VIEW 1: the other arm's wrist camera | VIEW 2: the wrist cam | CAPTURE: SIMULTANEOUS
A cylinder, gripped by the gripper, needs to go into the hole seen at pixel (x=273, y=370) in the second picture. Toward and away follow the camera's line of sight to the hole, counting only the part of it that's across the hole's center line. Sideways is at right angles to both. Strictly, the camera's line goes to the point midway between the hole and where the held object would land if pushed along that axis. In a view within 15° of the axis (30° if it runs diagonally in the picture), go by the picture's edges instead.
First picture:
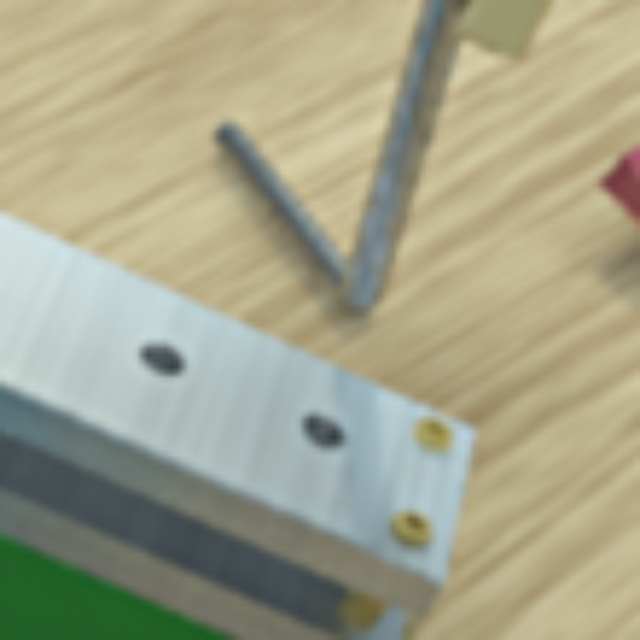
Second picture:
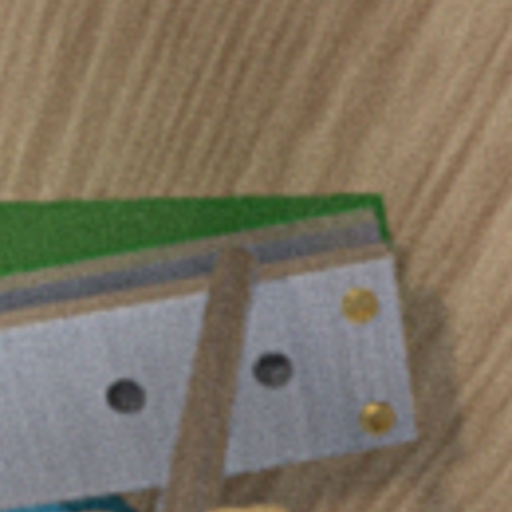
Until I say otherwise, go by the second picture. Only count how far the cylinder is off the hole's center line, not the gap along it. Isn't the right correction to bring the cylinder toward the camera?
No
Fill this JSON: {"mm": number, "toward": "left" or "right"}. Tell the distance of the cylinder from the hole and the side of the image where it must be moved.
{"mm": 3, "toward": "right"}
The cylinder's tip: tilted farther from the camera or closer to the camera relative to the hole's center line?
Closer
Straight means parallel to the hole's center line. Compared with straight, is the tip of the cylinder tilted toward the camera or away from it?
The tip is tilted 12° toward the camera.
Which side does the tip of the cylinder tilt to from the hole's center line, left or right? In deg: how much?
Right, 9°
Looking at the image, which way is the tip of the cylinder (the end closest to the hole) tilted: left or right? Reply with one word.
right
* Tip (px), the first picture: x=362, y=292
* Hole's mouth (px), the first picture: x=323, y=432
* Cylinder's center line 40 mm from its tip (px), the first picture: x=436, y=41
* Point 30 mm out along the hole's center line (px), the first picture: x=429, y=241
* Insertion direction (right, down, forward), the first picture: [-0.35, 0.66, 0.66]
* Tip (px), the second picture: x=237, y=264
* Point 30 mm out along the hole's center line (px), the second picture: x=287, y=496
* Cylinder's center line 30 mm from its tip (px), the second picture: x=202, y=432
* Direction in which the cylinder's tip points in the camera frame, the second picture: [0.08, -0.54, 0.84]
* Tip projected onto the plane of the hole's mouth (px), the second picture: x=236, y=244
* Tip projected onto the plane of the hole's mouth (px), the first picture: x=339, y=333
